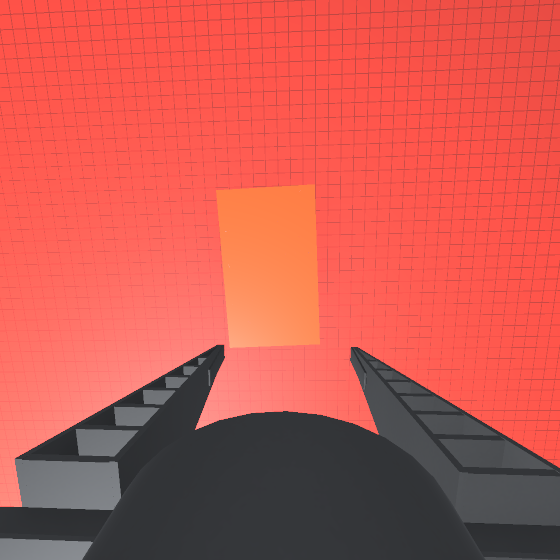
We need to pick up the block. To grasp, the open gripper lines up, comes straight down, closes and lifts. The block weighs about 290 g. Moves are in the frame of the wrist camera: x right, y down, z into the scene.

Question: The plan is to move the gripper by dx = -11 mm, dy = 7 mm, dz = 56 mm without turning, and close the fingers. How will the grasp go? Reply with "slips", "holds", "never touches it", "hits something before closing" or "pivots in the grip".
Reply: never touches it

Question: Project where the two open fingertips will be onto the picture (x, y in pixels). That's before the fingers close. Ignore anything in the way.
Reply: (223, 341) and (314, 343)
